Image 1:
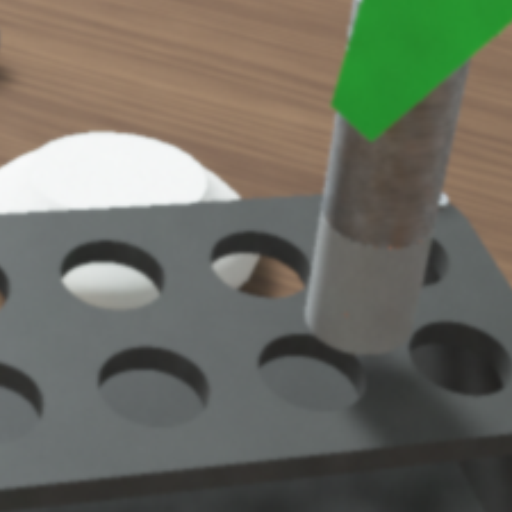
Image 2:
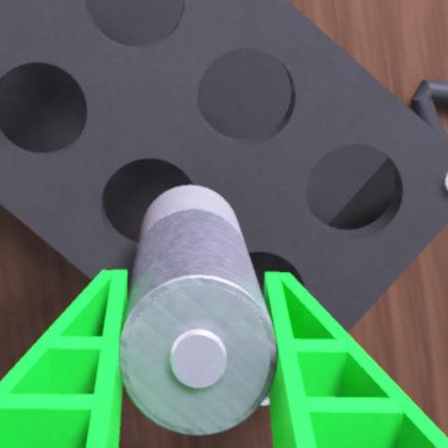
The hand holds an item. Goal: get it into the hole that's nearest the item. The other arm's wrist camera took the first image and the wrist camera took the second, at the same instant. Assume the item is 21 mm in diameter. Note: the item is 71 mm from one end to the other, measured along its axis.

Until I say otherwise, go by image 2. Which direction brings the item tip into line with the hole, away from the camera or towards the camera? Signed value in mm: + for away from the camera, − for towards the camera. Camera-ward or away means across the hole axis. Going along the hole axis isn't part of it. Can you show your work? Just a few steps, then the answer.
Image 2: leading end at (190, 233), hole at (149, 206)
Image 1: leading end at (358, 321), hole at (312, 371)
Let g be the gap along the axis, d the offset away from image 2's camera, and s the offset to the right in image 2
s ≈ 8.7 mm
In image 2 it looks 5.4 mm out along the axis: 0.29 g + 0.95 d - 0.08 s = 5.4
In image 1 it looks 12.0 mm out along the axis: 0.74 g - 0.19 d + 0.64 s = 12.0
Solving: g = 9.6 mm, d = 3.5 mm
Answer: -3.5
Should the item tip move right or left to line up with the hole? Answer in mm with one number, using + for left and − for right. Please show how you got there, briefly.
Leading end at (190, 233), hole at (149, 206)
Gap along the axis ≈ 9.5 mm
Pushed straight in, it lands at (188, 220)
Its miss has a component of 38.9 px right
Scale that way ≈ 4.44 px/mm
Offset = 38.9 / 4.44 = 8.8 mm
Answer: 8.8
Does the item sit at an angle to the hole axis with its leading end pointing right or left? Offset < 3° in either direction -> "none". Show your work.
Leading end at (190, 233)
50 mm back along its center line: (194, 308)
If it were straight, that would be at (200, 339)
The difference has a component of 4.5 px left
At about 6.46 px/mm, that's 4.5 / 6.46 = 0.7 mm
Its tail end leans asin(0.7 / 50) = 1° that way, so its leading end points right
Answer: none
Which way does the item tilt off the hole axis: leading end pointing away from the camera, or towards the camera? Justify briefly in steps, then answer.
If it were straight, the item would be seen about 19° from end-on
It's seen about 13° from end-on
Its tail end leans 19 - 13 = 6° towards the camera, so its leading end points away from the camera
Answer: away
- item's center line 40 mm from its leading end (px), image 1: (390, 148)
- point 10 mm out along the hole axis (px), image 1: (323, 334)
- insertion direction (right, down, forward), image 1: [-0.13, 0.72, 0.69]
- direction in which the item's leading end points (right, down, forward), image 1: [-0.04, 0.75, 0.66]
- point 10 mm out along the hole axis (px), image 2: (148, 219)
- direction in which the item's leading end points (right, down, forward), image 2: [-0.01, 0.01, 1.00]
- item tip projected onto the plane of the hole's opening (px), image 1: (347, 356)
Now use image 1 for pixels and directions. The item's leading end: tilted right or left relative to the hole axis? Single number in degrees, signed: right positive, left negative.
6
